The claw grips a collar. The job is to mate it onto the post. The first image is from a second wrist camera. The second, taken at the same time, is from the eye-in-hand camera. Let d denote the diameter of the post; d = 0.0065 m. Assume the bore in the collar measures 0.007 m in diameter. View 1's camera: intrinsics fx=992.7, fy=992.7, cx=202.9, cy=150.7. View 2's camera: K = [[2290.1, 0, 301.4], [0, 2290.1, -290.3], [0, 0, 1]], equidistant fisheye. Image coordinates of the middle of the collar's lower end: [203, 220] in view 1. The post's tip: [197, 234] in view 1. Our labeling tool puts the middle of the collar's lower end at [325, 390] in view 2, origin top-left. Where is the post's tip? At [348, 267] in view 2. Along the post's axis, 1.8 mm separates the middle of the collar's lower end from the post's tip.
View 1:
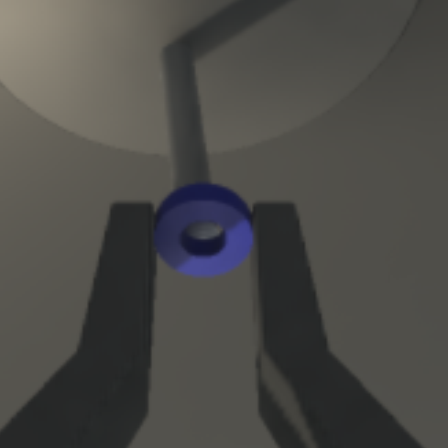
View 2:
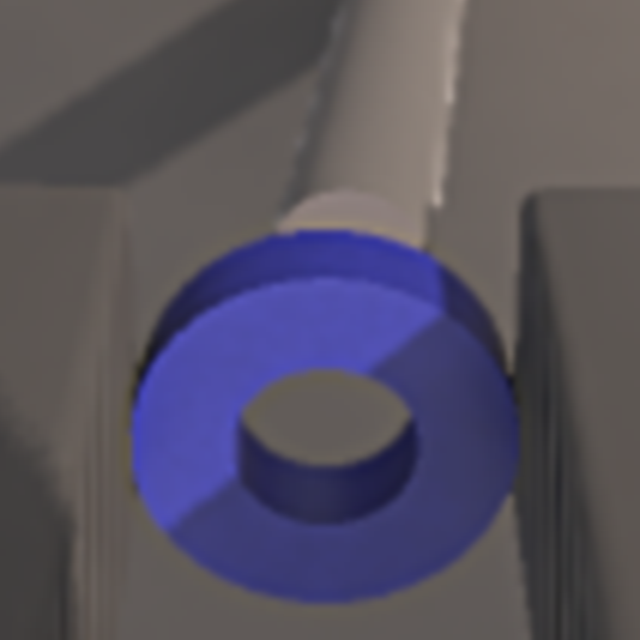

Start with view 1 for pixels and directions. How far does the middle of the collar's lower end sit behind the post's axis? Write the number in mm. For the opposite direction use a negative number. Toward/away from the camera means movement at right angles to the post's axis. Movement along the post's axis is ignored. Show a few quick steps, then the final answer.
View 1: leading end at [203, 220], post at [197, 234]
View 2: leading end at [325, 390], post at [348, 267]
Let g be the gap along the axis, d the offset away from view 1's camera, and s the offset to the right in view 1
s ≈ 1.1 mm
In view 1 it looks -2.0 mm out along the axis: 0.69 g + 0.72 d = -2.0
In view 2 it looks 4.9 mm out along the axis: 0.4 g - 0.88 d + 0.24 s = 4.9
Solving: g = 1.8 mm, d = -4.5 mm
=> -4.5
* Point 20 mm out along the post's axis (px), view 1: [209, 333]
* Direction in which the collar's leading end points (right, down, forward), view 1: [0.00, -0.57, 0.82]
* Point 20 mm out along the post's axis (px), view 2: [296, 514]
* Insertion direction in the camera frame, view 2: [0.10, -0.16, 0.98]
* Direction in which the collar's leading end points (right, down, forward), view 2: [0.01, -0.23, 0.97]
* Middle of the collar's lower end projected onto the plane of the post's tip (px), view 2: [329, 370]
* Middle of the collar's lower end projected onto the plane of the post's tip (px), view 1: [202, 212]
